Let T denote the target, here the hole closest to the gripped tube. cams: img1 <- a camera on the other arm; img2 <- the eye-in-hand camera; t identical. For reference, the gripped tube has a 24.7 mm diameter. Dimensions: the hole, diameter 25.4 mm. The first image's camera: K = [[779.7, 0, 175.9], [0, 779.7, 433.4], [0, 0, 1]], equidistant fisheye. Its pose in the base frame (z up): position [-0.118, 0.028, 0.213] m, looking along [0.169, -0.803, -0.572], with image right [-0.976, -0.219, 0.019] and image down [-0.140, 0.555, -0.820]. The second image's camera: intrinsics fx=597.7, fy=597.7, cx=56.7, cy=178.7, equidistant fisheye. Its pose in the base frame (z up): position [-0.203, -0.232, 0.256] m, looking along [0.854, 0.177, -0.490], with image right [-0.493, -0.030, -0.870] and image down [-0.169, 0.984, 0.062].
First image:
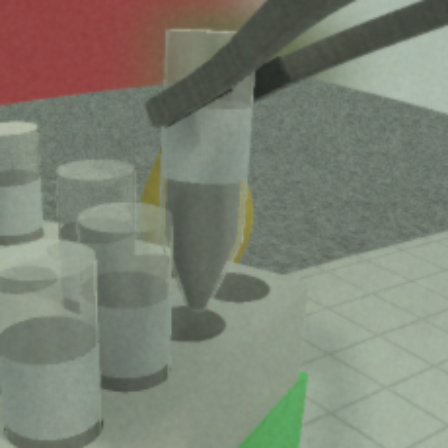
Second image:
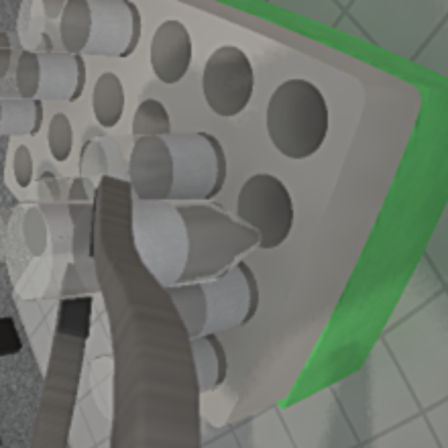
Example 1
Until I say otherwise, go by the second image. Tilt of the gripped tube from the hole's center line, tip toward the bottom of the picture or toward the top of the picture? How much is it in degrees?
Down, 4°

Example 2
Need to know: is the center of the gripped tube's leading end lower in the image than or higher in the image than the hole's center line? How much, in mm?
Lower, 8.0 mm

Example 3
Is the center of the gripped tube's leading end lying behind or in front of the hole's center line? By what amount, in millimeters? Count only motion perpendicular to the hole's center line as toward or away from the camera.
In front, 2.0 mm

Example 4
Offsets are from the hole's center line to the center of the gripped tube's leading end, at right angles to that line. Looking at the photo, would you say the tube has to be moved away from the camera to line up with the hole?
Yes

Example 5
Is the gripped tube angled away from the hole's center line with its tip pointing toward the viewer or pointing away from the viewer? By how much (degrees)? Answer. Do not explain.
Away, 2°

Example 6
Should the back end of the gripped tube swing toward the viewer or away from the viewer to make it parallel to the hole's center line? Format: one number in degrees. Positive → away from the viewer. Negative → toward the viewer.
2
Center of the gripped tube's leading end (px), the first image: [196, 308]
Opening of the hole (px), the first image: [185, 323]
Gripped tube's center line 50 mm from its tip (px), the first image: [205, 145]
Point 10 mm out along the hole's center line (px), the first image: [186, 294]
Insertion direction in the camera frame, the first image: [-0.02, 0.82, 0.57]
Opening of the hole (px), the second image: [263, 211]
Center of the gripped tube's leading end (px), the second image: [254, 237]
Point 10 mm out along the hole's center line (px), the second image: [244, 214]
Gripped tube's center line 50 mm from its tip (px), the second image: [133, 245]
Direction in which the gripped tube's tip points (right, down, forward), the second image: [0.86, 0.02, 0.51]
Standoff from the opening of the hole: 9.0 mm
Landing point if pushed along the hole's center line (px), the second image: [271, 233]
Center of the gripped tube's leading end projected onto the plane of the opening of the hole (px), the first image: [195, 334]
